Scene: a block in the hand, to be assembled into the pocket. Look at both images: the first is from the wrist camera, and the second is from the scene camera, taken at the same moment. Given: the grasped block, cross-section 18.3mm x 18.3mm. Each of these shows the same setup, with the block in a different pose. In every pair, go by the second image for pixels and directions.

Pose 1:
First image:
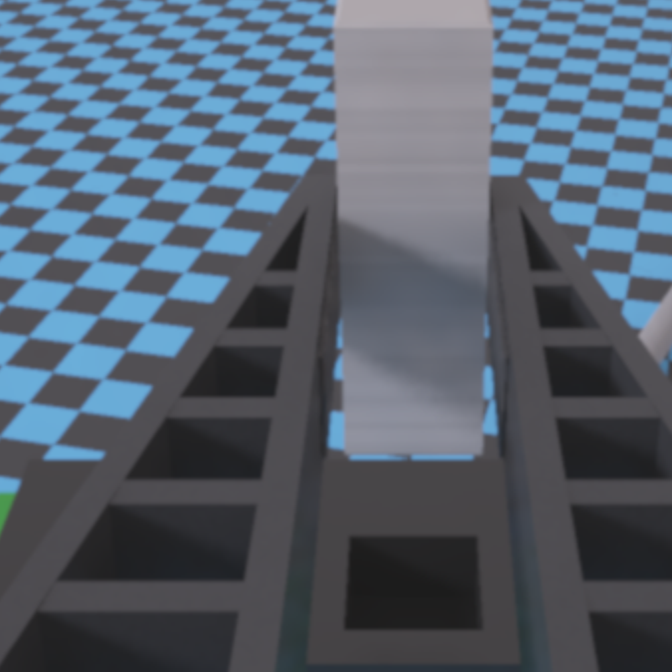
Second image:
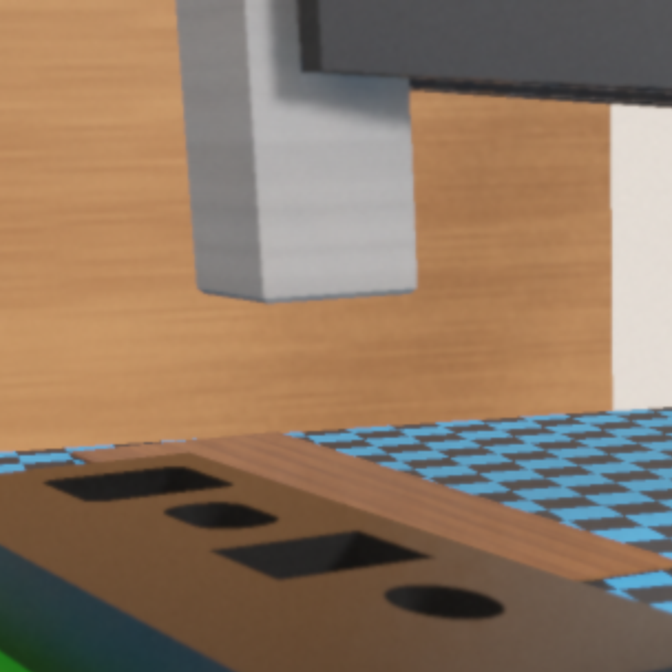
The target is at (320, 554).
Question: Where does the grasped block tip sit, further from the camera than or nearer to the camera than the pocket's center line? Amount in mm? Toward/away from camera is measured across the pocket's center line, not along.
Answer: 0.0 mm
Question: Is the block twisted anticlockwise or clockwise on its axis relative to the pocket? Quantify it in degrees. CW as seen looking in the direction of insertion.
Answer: 0 deg
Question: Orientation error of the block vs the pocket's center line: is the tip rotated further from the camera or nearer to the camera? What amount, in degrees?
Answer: 0 deg

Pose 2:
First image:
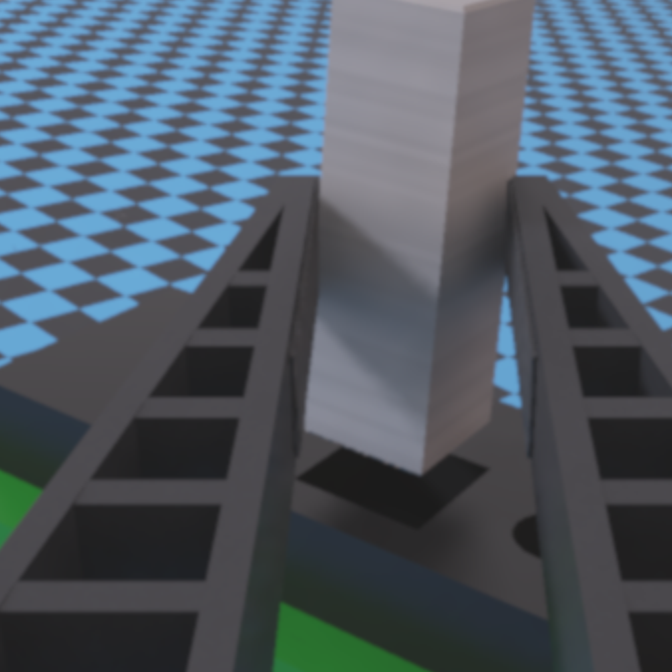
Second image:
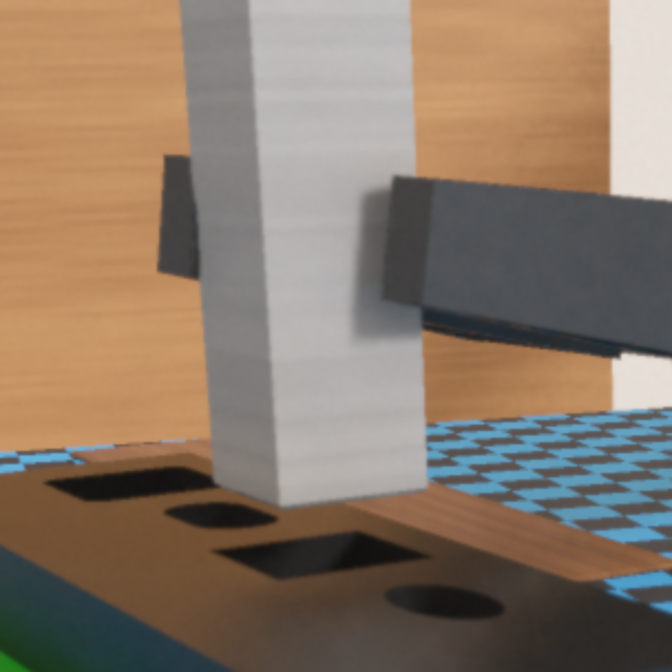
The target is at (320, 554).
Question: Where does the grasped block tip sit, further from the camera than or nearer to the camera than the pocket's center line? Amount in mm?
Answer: 0.6 mm further
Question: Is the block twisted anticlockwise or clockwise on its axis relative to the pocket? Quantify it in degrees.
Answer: 0 deg
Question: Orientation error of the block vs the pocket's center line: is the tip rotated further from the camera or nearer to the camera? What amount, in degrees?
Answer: 0 deg

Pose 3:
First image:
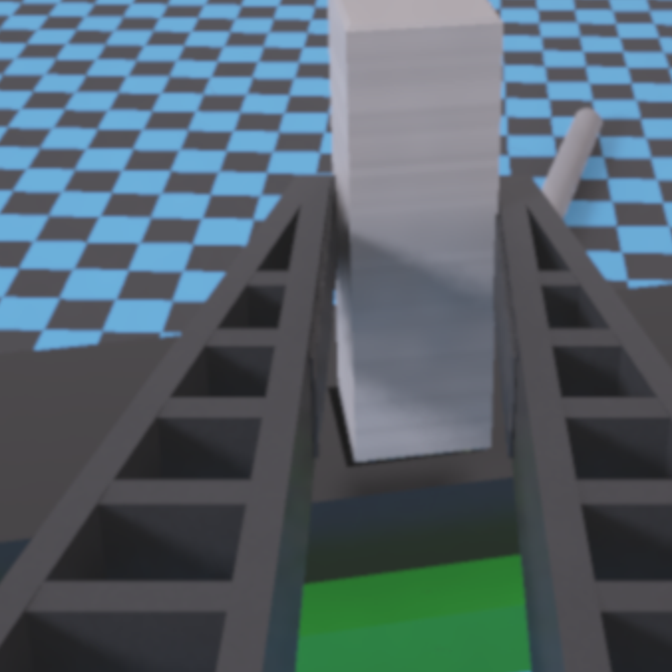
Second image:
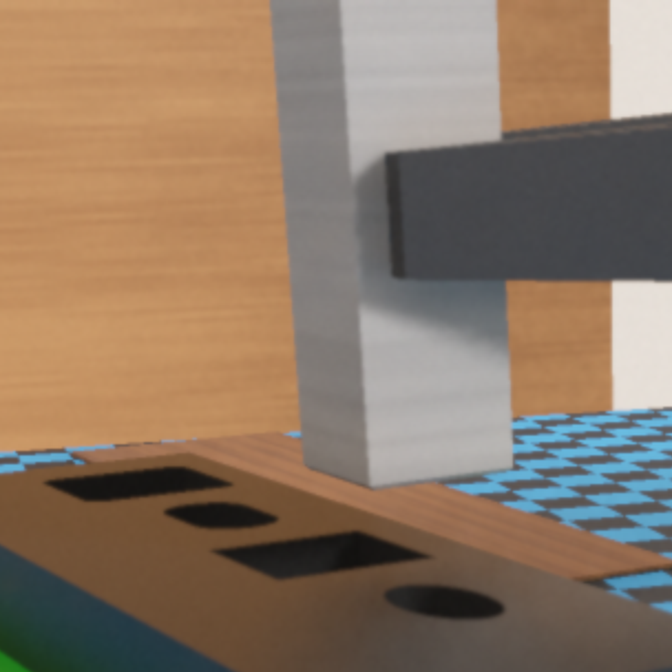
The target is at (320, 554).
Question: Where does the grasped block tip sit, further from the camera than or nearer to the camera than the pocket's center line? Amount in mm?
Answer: 4.4 mm further
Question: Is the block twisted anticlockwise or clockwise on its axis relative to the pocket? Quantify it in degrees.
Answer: 1 deg clockwise
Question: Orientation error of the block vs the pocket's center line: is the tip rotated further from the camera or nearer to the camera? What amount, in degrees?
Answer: 0 deg

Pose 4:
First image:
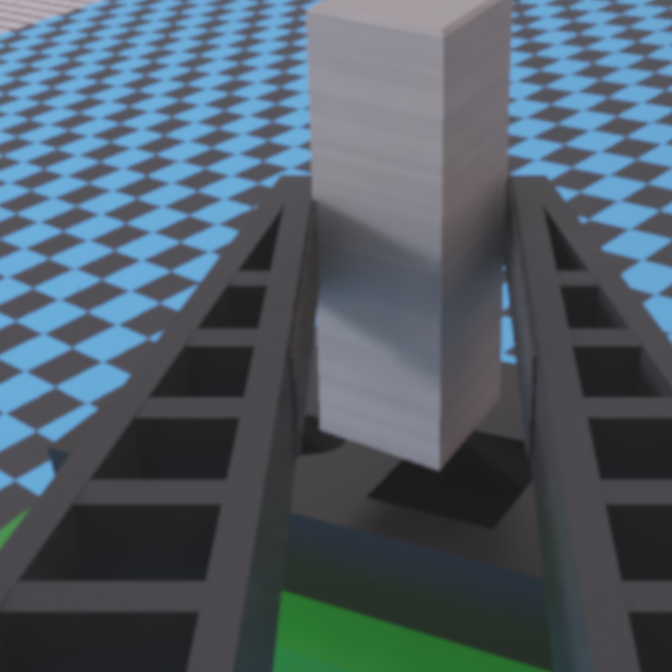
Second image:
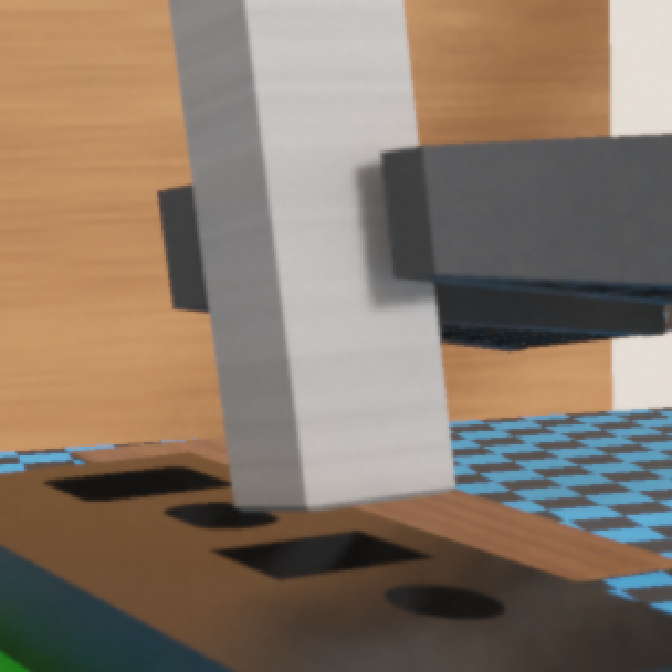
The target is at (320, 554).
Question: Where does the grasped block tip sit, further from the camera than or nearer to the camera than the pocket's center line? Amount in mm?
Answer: 6.8 mm nearer
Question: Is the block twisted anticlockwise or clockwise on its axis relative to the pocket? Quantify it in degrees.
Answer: 2 deg anticlockwise
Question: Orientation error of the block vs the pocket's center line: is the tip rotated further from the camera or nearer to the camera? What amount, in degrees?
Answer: 7 deg nearer

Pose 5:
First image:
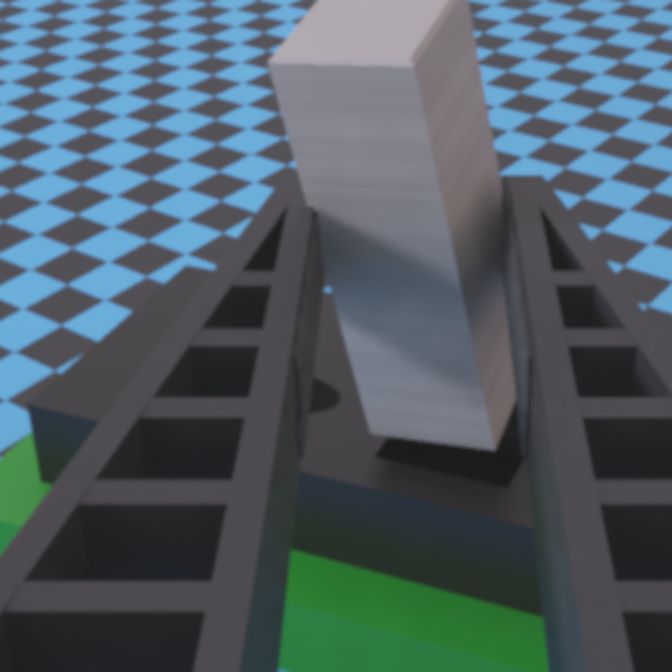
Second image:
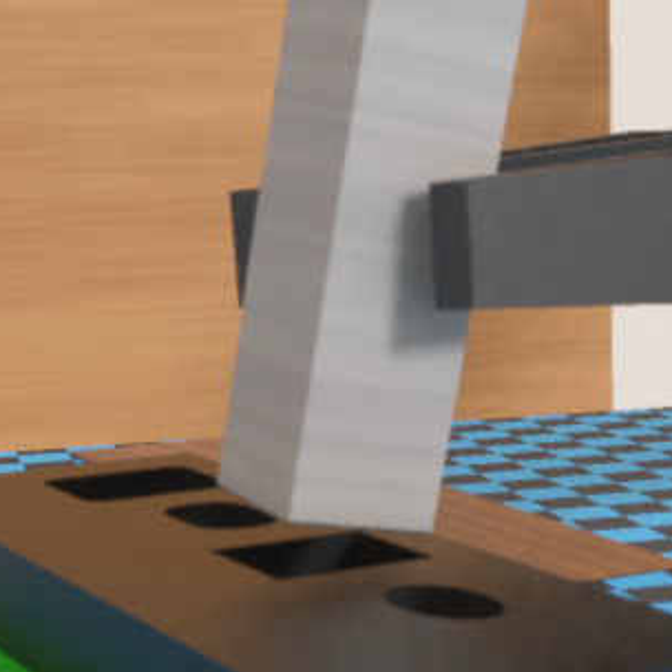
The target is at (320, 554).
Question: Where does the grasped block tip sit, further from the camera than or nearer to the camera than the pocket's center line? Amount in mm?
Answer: 1.7 mm nearer
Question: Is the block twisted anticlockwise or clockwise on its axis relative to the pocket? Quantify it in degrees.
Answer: 2 deg anticlockwise
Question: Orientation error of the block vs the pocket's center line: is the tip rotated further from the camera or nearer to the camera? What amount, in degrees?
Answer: 1 deg nearer

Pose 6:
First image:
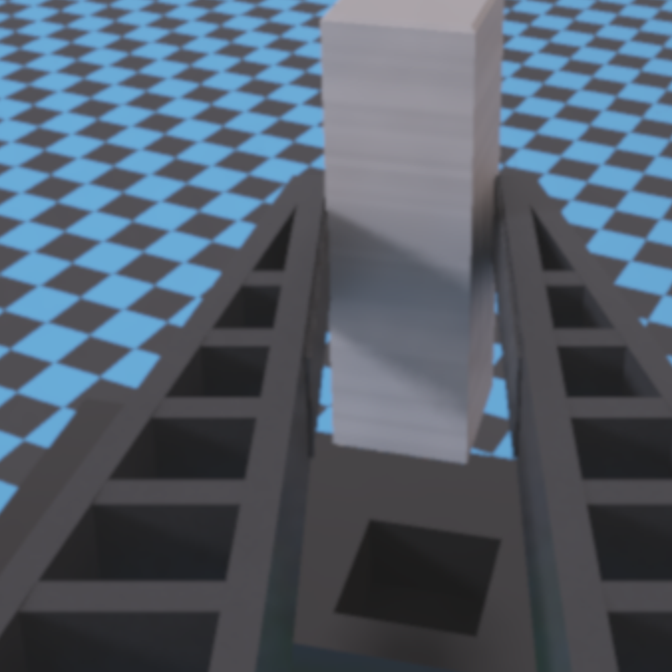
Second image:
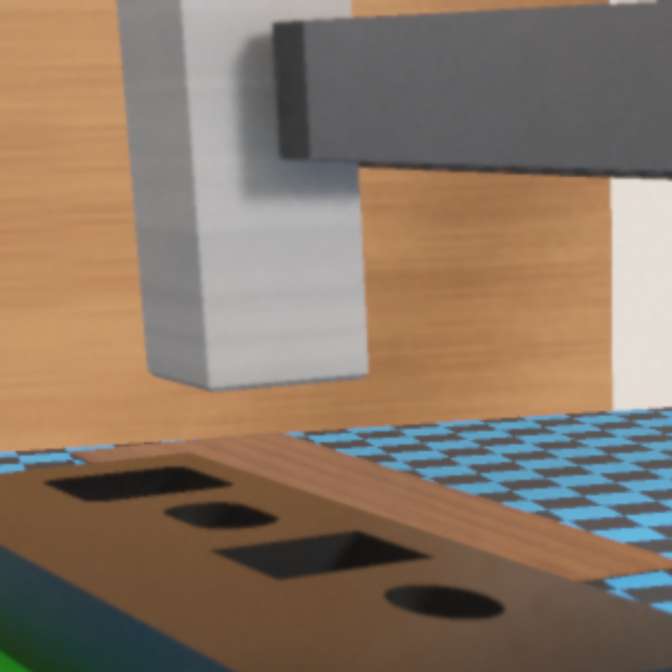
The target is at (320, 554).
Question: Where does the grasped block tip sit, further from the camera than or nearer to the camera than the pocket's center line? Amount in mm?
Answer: 5.4 mm nearer
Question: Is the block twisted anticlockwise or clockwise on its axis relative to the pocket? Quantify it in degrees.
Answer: 1 deg clockwise
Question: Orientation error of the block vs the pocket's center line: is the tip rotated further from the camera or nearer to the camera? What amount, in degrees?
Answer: 0 deg
